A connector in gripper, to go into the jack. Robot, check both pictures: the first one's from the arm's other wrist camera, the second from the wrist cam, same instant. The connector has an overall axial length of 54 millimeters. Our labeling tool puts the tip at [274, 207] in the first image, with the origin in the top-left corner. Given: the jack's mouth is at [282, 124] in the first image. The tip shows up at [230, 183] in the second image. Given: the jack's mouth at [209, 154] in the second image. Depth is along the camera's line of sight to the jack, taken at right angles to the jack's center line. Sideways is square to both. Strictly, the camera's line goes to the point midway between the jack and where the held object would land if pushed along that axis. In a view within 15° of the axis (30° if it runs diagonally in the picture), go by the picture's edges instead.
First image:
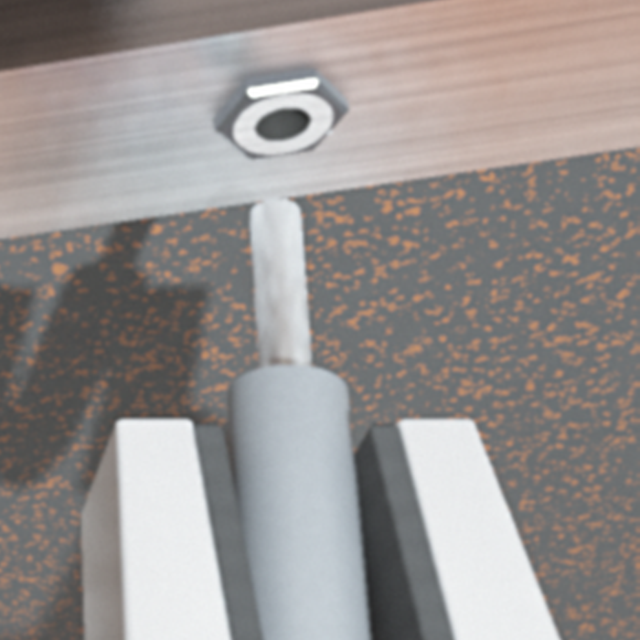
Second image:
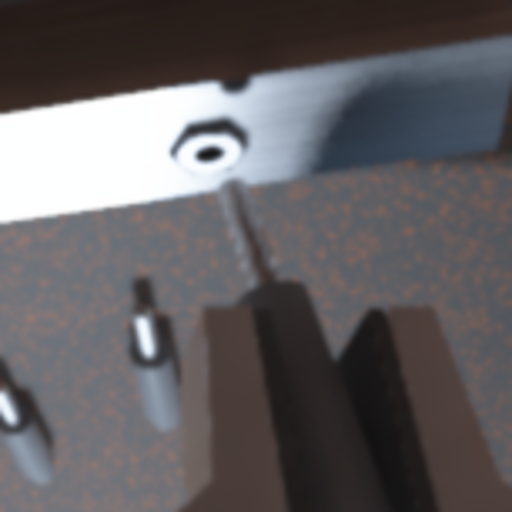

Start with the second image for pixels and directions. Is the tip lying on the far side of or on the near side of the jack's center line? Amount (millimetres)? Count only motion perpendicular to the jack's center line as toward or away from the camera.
Near side, 2.1 mm
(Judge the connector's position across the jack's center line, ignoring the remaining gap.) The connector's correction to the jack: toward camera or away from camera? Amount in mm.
Away from camera, 2.1 mm.
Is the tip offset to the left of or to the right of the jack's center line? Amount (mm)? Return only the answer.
Right, 2.0 mm
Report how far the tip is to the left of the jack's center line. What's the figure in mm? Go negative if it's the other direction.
-2.0
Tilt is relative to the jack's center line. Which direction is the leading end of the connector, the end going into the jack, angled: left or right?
left
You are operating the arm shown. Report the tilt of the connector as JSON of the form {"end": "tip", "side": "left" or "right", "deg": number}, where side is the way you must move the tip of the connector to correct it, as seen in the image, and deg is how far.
{"end": "tip", "side": "right", "deg": 7}
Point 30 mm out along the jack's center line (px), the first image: [358, 434]
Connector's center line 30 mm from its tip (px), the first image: [296, 534]
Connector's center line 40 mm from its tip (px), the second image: [330, 467]
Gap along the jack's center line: 6.9 mm
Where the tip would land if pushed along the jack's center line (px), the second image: [222, 142]
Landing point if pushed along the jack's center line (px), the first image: [259, 143]
